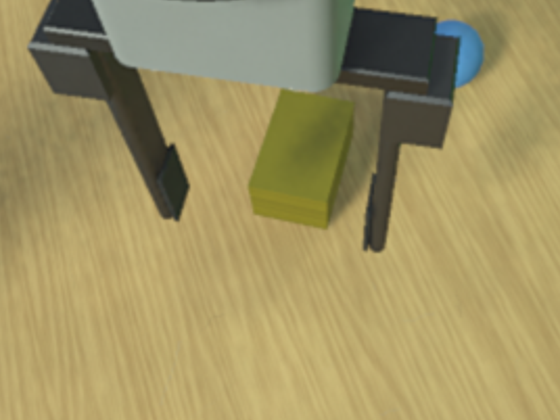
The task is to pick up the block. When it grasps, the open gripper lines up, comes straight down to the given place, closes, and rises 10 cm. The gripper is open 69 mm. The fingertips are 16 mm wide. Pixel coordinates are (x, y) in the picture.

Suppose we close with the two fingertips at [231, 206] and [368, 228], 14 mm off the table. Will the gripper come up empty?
No.
